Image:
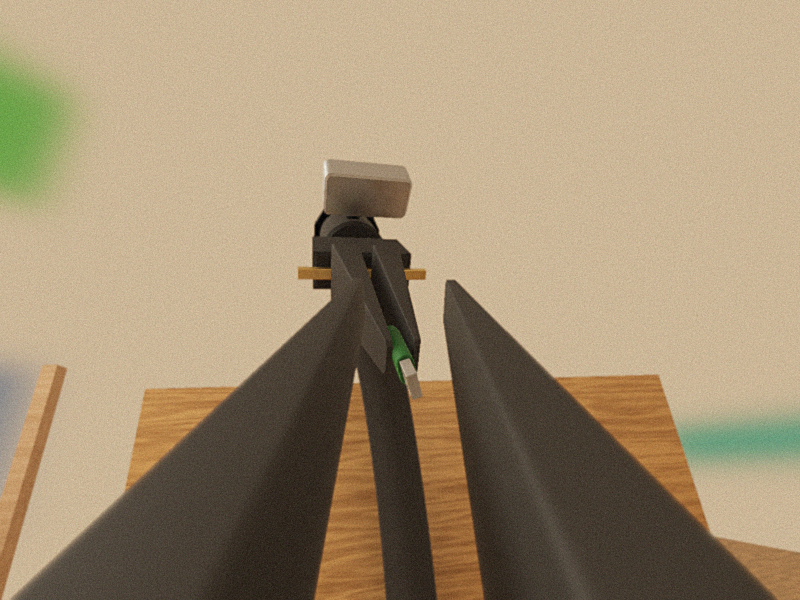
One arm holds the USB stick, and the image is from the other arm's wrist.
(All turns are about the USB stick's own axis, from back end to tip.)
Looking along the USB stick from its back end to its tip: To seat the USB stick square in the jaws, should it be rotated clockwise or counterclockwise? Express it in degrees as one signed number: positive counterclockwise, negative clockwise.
+18.3
